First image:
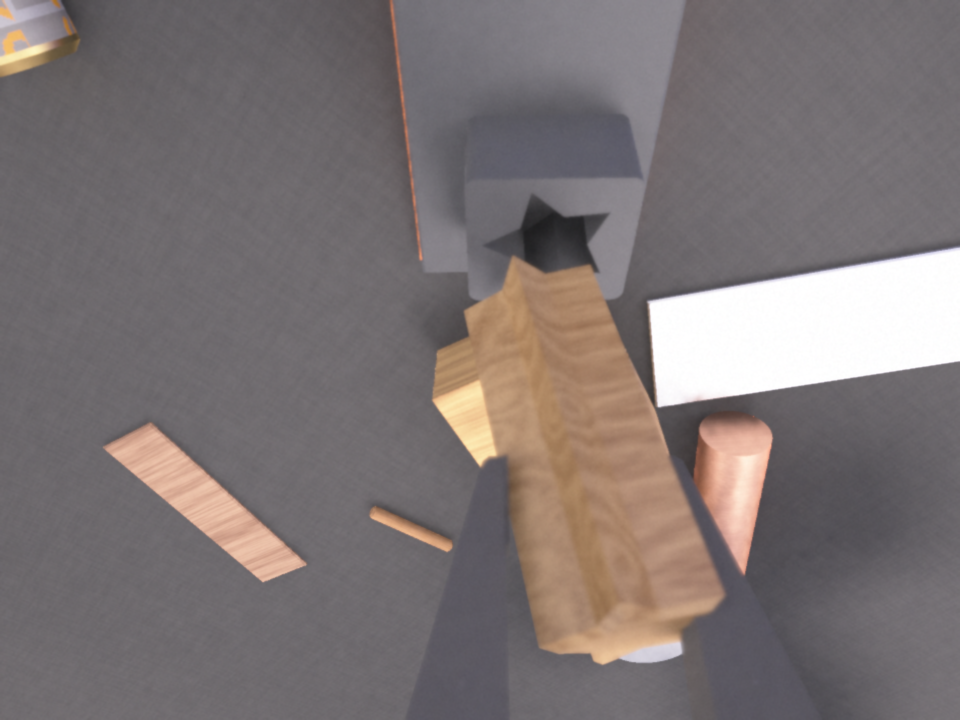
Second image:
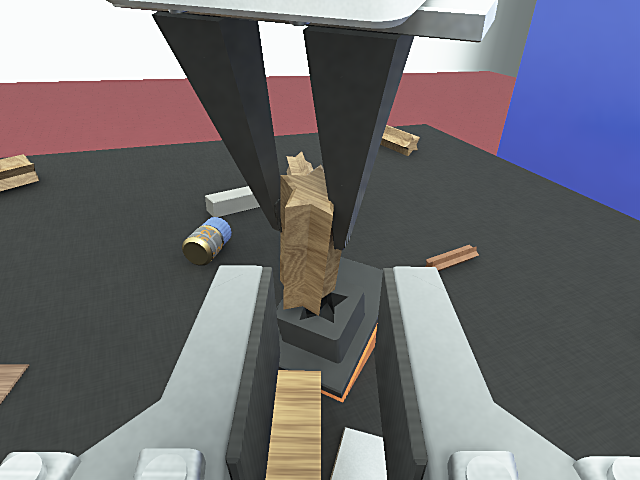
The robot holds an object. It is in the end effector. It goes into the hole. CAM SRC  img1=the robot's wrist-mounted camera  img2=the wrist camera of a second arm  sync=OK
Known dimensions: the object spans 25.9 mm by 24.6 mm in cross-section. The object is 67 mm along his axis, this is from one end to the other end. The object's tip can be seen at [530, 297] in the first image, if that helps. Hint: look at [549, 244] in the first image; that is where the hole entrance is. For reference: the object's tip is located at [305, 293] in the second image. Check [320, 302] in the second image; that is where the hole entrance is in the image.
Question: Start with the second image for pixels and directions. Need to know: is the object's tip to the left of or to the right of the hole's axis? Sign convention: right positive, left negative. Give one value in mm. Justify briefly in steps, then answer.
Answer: Tip at [305, 293], hole at [320, 302]
Gap along the axis ≈ 10.1 mm
Pushed straight in, it lands at [308, 306]
Its miss has a component of 12.8 px left
Scale that way ≈ 2.08 px/mm
Offset = 12.8 / 2.08 = 6.2 mm
Answer: -6.2
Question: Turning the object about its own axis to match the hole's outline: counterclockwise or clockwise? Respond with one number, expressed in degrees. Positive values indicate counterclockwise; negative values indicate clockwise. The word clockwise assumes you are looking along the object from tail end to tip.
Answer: 0
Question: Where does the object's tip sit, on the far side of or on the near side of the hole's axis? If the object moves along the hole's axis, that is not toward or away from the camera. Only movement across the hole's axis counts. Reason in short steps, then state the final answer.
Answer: The second image: tip at [305, 293], hole at [320, 302]
The first image: tip at [530, 297], hole at [549, 244]
Let g be the gap along the axis, d the offset away from the second image's camera, and s the offset to the right in the second image
s ≈ -6.1 mm
In the second image it looks 4.8 mm out along the axis: 0.6 g + 0.8 d + 0.02 s = 4.8
In the first image it looks 9.9 mm out along the axis: 0.67 g - 0.65 d - 0.34 s = 9.9
Solving: g = 10.2 mm, d = -1.5 mm
Answer: near side
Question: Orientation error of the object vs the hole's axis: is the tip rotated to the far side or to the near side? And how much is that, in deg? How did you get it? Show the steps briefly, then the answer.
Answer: Tip at [305, 293]
50 mm back along its center line: [312, 219]
If it were straight, that would be at [290, 213]
The difference has a component of 8.4 px to the near side
At about 1.77 px/mm, that's 8.4 / 1.77 = 4.7 mm
Its tail end leans asin(4.7 / 50) = 5° that way, so its tip points to the far side
Answer: 5° to the far side
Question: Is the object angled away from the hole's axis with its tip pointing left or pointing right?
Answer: left
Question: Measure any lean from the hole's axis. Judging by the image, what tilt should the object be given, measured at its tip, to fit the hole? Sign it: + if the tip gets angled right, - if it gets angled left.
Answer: 9°
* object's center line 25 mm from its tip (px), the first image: [561, 397]
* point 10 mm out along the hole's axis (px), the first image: [553, 279]
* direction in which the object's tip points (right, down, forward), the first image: [-0.17, -0.76, 0.62]
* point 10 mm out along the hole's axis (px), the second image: [318, 289]
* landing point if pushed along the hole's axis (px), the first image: [528, 262]
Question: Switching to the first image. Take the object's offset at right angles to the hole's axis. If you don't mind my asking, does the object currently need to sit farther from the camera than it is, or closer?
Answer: closer
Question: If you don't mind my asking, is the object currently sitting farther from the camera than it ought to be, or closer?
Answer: farther
